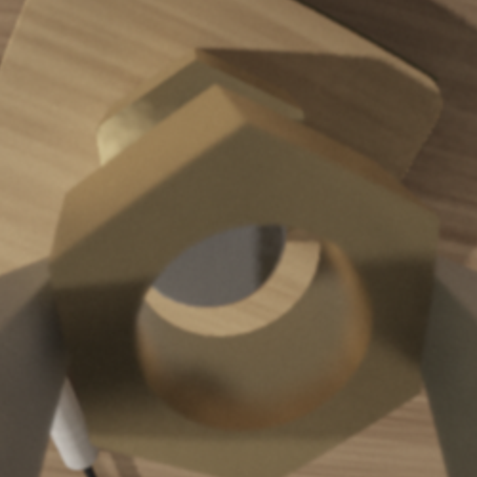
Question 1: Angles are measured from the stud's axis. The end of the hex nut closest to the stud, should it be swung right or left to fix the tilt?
It should be swung right.

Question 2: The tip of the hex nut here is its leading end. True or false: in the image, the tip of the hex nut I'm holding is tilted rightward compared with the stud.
False

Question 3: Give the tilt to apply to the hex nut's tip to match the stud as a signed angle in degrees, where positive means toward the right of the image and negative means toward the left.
+6°

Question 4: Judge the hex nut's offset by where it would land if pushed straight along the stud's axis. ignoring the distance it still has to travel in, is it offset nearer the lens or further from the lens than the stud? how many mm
nearer the lens, 2.2 mm

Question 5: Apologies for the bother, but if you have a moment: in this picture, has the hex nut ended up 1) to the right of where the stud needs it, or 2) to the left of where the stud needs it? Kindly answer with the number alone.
1

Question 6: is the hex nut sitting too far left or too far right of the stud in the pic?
too far right
